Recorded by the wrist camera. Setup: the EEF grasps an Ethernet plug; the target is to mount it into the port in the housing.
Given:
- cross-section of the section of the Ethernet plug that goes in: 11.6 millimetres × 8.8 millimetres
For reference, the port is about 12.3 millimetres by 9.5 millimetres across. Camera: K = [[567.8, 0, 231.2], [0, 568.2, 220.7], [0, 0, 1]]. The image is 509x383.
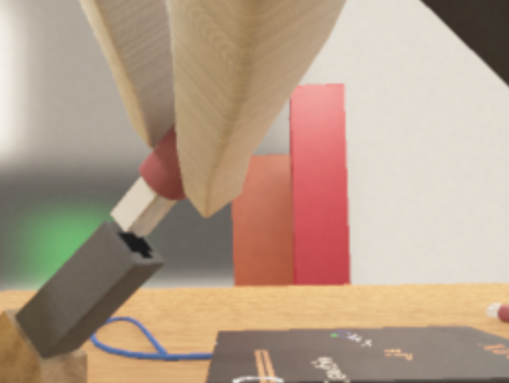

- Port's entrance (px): [136, 242]
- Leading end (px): [130, 221]
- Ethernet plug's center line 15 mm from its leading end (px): [162, 183]
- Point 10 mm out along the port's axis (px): [160, 217]
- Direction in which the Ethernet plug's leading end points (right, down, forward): [-0.64, 0.68, 0.36]
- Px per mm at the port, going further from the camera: 1.4
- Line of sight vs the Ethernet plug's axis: 62°
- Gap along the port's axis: 2.4 mm
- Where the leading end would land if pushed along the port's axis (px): [124, 227]
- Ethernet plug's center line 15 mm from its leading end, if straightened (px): [166, 183]
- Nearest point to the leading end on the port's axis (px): [141, 236]
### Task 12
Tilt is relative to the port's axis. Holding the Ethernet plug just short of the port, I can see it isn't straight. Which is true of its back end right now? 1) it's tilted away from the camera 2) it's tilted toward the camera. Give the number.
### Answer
2
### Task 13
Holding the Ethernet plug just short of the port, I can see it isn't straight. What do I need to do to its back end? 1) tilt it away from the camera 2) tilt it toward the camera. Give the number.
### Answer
1
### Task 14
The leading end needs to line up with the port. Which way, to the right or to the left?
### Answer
Right
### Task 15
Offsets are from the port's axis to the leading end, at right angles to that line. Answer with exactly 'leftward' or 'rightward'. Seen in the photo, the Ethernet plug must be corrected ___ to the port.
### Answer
rightward
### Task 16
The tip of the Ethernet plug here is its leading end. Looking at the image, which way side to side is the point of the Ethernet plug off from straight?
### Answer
Right
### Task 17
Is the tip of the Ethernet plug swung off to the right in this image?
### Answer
Yes.
